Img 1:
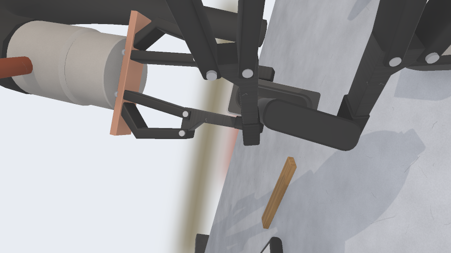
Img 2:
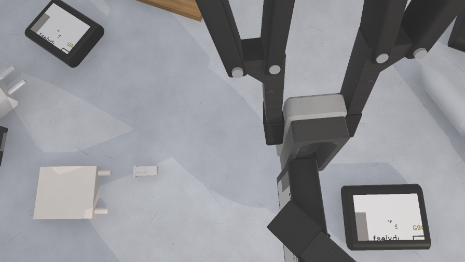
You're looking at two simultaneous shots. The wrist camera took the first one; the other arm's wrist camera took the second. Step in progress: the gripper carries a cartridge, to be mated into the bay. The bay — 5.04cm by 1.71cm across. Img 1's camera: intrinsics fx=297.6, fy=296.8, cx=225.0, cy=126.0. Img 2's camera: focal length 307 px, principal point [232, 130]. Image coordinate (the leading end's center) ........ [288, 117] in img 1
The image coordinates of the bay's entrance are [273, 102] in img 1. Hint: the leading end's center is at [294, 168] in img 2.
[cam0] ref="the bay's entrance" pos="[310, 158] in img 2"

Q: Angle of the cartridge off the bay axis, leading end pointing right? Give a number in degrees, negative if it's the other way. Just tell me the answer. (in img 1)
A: -1
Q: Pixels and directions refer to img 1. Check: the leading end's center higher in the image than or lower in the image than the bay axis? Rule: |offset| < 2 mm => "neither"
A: Lower
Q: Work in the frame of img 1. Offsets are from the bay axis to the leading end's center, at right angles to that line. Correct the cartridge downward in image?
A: No
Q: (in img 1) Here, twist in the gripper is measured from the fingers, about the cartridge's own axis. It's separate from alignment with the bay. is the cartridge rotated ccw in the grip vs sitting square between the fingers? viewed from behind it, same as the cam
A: no
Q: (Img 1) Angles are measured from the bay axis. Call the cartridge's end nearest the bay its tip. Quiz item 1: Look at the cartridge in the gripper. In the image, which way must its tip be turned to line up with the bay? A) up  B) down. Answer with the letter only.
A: B
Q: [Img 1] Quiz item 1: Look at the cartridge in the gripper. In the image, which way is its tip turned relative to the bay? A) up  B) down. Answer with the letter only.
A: A
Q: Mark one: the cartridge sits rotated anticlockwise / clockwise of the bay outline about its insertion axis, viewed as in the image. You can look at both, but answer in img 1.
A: clockwise
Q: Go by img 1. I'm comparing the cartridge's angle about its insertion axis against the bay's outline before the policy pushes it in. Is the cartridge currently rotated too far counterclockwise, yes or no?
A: No.
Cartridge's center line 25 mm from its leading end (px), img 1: [296, 119]
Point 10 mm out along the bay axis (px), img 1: [276, 102]
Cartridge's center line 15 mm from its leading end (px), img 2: [297, 194]
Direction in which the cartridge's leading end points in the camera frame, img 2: [-0.04, -0.93, 0.36]
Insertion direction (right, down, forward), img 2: [-0.07, -0.92, 0.38]
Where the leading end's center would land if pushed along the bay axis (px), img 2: [293, 165]
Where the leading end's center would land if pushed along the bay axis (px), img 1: [287, 116]
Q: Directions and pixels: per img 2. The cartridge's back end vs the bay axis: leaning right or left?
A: Left
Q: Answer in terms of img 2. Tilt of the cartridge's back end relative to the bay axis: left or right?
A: Left
